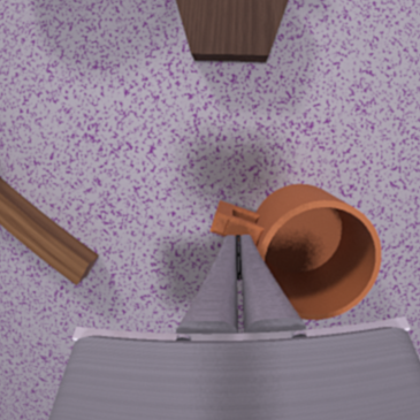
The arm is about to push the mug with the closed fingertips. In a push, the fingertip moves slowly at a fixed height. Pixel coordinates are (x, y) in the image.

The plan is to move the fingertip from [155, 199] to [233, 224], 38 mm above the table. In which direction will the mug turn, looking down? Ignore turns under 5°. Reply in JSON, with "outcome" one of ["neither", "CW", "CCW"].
{"outcome": "neither"}
